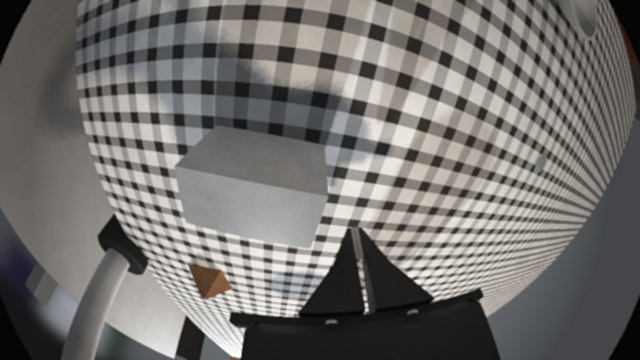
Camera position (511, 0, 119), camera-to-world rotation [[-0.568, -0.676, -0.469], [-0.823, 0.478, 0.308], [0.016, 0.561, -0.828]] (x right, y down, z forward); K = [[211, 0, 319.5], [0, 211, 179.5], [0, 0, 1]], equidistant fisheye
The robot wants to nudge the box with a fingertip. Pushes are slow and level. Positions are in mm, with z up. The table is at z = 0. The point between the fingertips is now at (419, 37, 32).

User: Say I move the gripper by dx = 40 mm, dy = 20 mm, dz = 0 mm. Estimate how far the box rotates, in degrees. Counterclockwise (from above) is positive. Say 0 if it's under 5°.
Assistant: 0

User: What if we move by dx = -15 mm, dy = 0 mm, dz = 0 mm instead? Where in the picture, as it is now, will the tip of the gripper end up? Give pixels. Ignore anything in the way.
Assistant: (364, 241)

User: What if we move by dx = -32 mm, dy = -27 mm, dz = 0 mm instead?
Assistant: (409, 237)

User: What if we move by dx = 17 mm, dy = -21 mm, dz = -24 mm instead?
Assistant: (364, 174)
